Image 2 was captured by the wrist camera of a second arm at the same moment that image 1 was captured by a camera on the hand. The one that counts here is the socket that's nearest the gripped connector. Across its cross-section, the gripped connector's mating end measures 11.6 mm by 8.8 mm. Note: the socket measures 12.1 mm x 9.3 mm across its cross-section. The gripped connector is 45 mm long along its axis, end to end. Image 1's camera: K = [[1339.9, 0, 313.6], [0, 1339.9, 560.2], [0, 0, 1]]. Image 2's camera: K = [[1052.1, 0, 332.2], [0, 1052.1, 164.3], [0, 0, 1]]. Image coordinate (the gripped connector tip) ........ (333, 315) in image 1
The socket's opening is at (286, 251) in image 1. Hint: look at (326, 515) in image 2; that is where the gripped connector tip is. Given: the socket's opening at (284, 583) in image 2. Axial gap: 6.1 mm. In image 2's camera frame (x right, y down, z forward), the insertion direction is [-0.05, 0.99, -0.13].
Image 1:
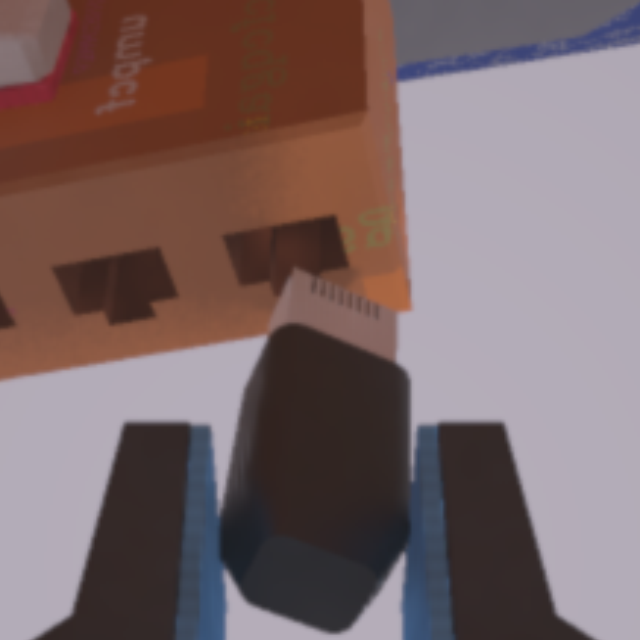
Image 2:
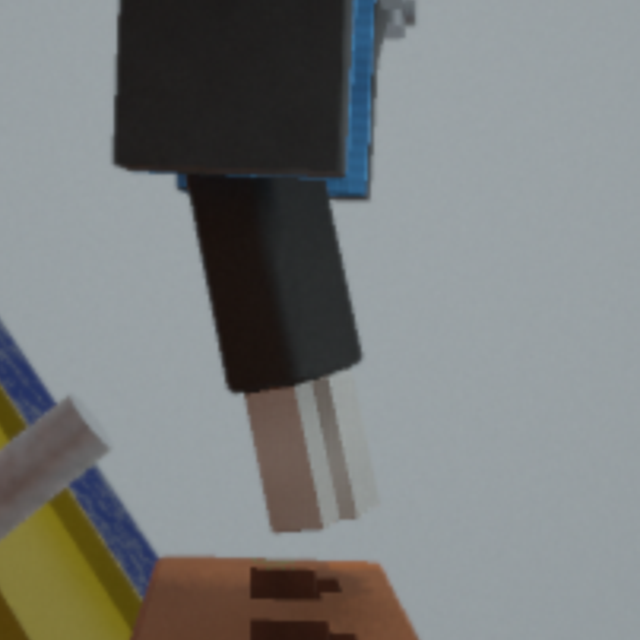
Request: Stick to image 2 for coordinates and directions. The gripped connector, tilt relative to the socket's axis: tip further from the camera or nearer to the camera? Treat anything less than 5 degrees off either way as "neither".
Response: neither
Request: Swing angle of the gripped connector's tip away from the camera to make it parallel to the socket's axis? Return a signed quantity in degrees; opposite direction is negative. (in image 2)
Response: -1
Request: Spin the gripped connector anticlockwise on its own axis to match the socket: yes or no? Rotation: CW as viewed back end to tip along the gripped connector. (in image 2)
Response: yes
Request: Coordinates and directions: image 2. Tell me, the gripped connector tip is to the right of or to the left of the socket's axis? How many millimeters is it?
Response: 4 mm right
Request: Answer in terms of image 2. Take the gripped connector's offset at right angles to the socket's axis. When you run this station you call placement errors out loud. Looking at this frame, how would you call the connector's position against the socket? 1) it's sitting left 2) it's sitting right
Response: 2
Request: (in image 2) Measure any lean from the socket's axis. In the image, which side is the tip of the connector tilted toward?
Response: Right
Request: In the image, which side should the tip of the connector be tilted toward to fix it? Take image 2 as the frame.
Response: Left
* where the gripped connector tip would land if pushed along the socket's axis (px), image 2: (323, 574)
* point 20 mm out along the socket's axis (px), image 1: (284, 386)
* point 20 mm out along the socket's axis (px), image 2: (294, 386)
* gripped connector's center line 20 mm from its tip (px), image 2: (288, 333)
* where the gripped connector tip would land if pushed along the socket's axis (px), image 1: (332, 276)
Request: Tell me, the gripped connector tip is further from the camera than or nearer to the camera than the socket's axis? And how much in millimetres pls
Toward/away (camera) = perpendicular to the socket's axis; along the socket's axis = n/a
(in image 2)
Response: 4 mm further
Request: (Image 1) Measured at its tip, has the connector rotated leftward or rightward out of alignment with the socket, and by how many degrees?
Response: Rightward, 3°
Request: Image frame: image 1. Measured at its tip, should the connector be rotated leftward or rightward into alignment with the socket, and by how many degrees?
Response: Leftward, 3°
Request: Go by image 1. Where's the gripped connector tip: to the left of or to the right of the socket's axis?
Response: right
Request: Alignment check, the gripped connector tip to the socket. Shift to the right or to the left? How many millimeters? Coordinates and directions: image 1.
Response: 5 mm left
